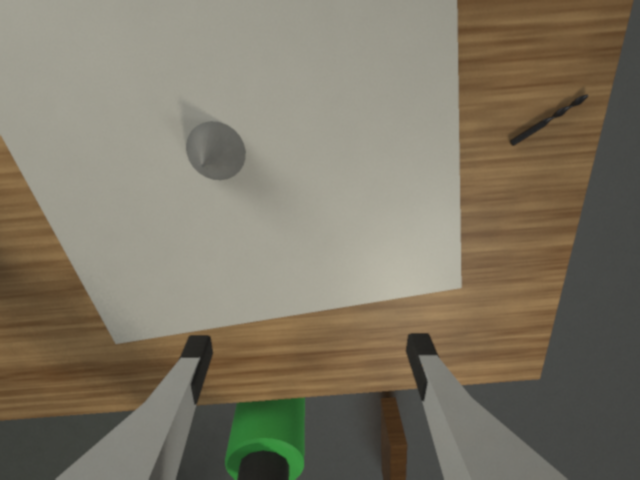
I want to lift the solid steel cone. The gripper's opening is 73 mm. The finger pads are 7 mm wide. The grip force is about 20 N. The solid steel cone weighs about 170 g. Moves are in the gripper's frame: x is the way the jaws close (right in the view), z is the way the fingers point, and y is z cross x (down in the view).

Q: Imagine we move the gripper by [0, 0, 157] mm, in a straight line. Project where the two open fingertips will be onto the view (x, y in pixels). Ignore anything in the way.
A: [260, 198] and [358, 198]

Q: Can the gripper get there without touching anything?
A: Yes.

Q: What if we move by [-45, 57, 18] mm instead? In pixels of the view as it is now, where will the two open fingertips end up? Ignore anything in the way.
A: [140, 409] and [292, 407]

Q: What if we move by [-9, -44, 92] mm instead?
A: [224, 164] and [359, 164]

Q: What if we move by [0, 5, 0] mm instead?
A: [213, 354] and [404, 352]

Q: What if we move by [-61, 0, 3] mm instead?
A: [49, 341] and [244, 339]

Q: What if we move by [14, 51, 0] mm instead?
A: [257, 434] and [424, 431]

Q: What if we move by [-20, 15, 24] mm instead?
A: [183, 332] and [346, 330]

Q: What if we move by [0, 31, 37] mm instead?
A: [236, 340] and [382, 339]

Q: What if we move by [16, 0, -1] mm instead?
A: [254, 345] and [448, 343]
